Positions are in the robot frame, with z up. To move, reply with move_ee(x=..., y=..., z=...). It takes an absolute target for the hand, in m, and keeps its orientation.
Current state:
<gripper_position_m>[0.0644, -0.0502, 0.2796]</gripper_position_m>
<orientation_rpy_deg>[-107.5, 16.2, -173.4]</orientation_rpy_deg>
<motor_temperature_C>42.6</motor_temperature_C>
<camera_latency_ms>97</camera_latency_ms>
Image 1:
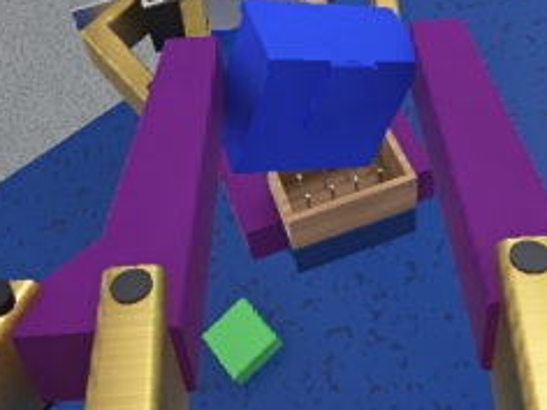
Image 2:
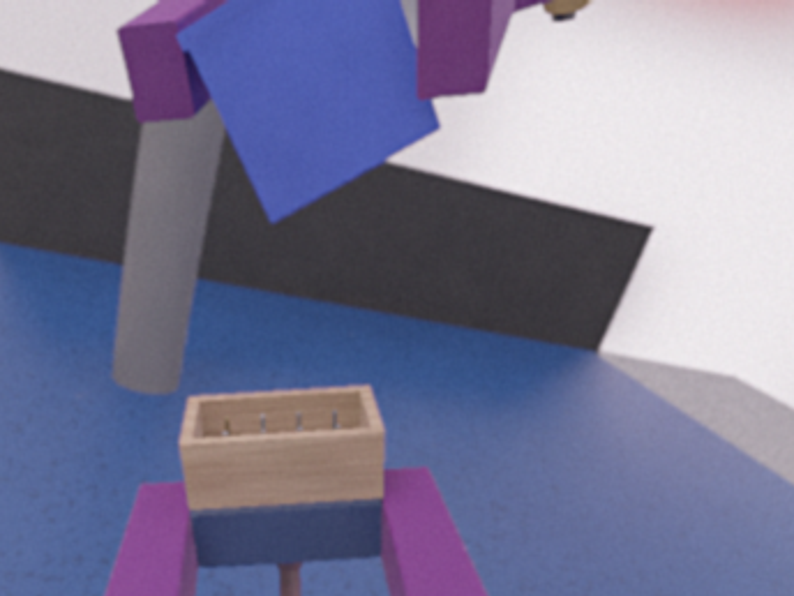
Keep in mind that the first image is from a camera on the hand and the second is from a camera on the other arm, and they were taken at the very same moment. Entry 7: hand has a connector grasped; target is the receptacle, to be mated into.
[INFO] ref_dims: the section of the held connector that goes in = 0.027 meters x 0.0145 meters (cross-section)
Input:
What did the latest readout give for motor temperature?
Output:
42.6 C
